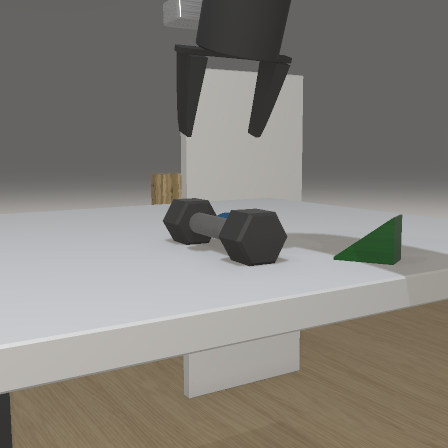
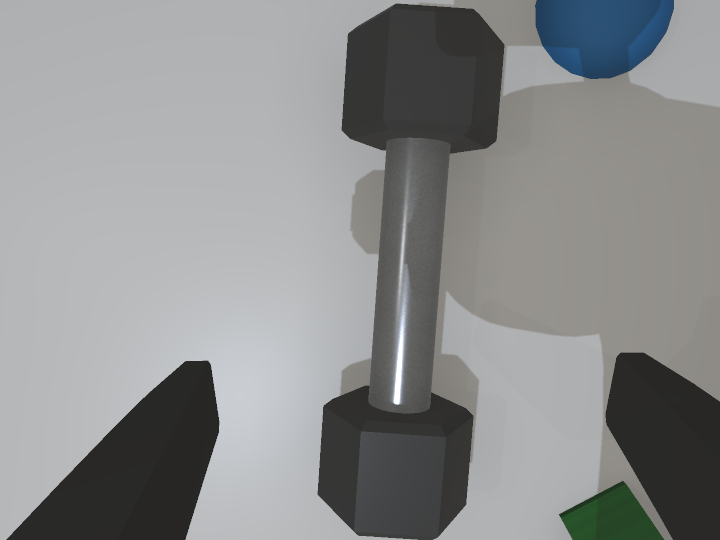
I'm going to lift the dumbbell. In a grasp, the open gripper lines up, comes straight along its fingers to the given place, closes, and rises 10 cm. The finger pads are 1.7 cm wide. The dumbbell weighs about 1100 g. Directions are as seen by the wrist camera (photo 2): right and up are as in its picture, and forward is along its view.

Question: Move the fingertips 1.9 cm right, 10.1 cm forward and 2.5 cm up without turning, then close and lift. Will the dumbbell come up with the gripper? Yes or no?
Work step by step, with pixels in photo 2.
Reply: Open fingertips: (333, 270) and (543, 266)
Their height above the table: 2.3 cm
Way in: clear.
The fingers overlap it by 1.8 cm from their tips.
Width at the pads: 2.4 cm
Once gripped, the pads press on it head-on.
Weight: about 1100 g
Center of mass: (408, 275)
The pads can hold that.
Answer: Yes
